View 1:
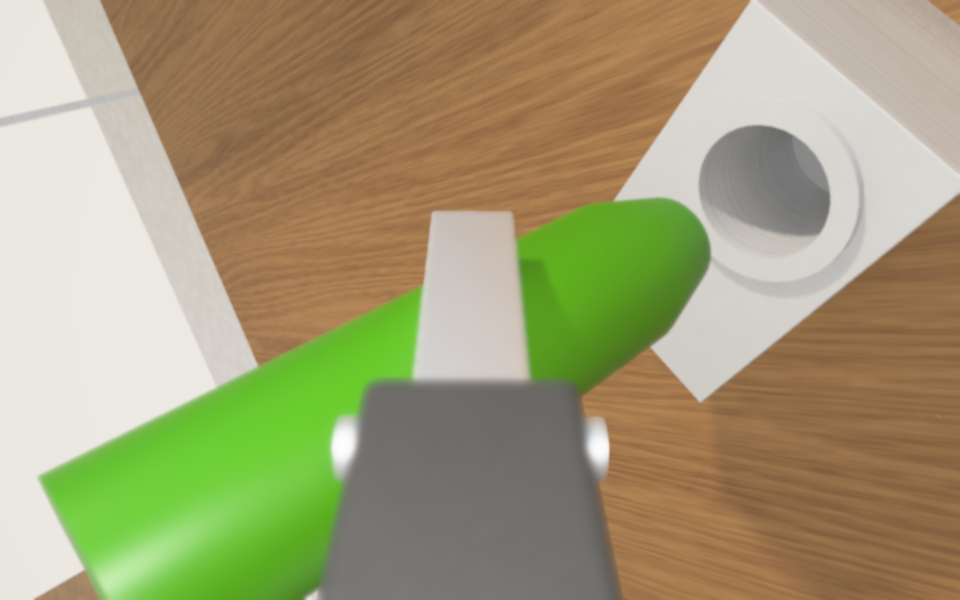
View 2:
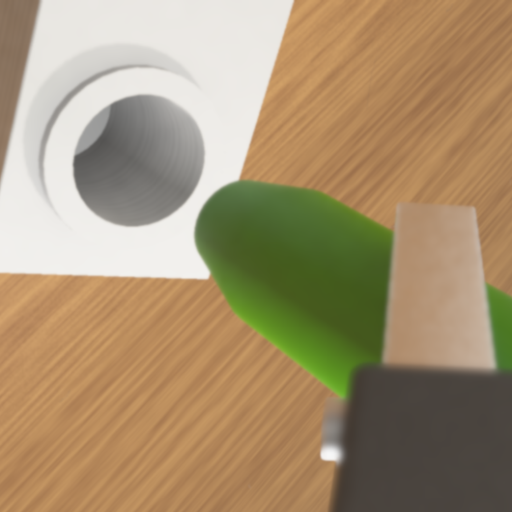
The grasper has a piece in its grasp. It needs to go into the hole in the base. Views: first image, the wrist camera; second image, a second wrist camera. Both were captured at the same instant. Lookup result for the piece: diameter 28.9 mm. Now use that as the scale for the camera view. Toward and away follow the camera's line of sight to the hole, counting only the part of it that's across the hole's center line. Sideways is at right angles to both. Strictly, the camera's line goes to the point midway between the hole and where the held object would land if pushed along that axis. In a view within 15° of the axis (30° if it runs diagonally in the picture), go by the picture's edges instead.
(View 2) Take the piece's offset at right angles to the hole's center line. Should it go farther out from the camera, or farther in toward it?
Farther in toward the camera, 1.0 mm.
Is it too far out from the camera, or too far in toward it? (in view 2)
Too far out from the camera, 1.0 mm.
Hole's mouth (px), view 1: (759, 194)
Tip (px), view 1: (666, 244)
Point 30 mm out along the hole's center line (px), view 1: (686, 238)
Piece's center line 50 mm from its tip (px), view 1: (489, 351)
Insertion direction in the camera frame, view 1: [0.73, -0.39, 0.57]
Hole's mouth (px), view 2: (143, 163)
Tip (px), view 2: (237, 225)
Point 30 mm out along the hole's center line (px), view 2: (216, 210)
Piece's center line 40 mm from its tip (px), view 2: (369, 312)
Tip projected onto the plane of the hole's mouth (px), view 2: (146, 165)
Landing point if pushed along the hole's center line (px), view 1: (758, 190)
